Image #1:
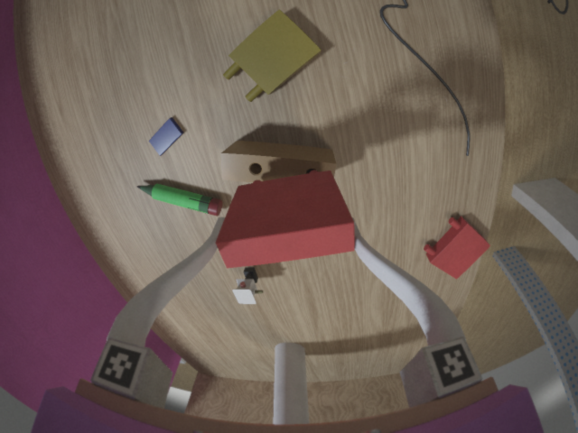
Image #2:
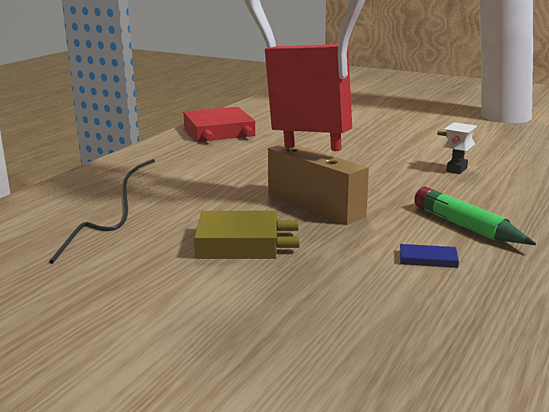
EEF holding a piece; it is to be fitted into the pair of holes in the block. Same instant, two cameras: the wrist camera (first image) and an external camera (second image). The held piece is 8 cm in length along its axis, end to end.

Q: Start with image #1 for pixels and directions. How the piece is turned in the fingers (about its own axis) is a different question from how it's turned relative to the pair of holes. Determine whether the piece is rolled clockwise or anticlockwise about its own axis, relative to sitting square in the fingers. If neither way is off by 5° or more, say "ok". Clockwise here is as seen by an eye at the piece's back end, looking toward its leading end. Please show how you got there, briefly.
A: Across its leading end, its midline runs from (252, 185) to (319, 174)
Square in the fingers, that would run from (251, 179) to (319, 179)
So it's rolled about 10° anticlockwise
Final answer: Anticlockwise

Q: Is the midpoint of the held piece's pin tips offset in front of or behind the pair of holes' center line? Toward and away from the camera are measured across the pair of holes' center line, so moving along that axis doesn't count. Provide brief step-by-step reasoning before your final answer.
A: Image #1: leading end at (285, 179), pair of holes at (283, 171)
Image #2: leading end at (312, 148), pair of holes at (310, 155)
Let g be the gap along the axis, d the offset away from image #1's camera, and s the offset to the right in image #1
s ≈ 3.4 mm
In image #1 it looks 5.2 mm out along the axis: 0.37 g + 0.93 d - 0.02 s = 5.2
In image #2 it looks 5.7 mm out along the axis: 0.95 g + 0.18 d + 0.26 s = 5.7
Solving: g = 4.3 mm, d = 3.9 mm
Final answer: Behind

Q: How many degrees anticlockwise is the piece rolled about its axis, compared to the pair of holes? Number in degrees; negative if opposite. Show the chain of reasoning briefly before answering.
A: Across its leading end, its midline runs from (252, 185) to (319, 174)
Matched to the pair of holes, that would run from (251, 177) to (319, 182)
So it's rolled about 14° anticlockwise
Final answer: 14

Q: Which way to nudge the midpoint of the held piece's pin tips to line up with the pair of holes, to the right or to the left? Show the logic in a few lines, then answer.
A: Leading end at (285, 179), pair of holes at (283, 171)
Gap along the axis ≈ 4.4 mm
Pushed straight in, it lands at (286, 177)
Its miss has a component of 4.5 px to the right
Scale that way ≈ 1.31 px/mm
Offset = 4.5 / 1.31 = 3.4 mm
Final answer: Left

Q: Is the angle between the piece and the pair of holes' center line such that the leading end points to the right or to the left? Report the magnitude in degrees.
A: 6° left

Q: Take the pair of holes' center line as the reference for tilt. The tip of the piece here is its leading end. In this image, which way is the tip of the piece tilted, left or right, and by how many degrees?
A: Left, 6 degrees

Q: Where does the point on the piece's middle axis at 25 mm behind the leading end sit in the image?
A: (285, 194)

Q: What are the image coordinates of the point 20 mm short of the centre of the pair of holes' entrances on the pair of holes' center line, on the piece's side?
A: (280, 182)

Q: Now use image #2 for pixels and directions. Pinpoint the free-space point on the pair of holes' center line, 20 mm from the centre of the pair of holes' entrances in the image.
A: (311, 131)

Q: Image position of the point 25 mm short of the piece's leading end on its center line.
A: (310, 117)

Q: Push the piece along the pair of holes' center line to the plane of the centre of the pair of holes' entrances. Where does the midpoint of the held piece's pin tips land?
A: (312, 153)
